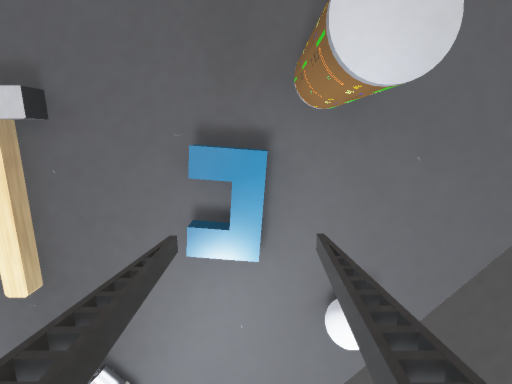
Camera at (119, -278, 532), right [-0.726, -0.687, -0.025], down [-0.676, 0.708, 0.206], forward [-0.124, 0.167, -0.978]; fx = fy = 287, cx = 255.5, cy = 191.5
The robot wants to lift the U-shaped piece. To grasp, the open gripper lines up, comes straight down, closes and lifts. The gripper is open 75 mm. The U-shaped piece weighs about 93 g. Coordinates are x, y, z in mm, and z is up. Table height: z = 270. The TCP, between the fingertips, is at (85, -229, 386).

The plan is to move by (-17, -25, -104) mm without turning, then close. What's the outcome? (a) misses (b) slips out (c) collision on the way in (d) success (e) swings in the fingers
c

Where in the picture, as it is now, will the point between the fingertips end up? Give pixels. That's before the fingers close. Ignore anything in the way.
(286, 192)

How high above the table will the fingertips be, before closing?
12 mm
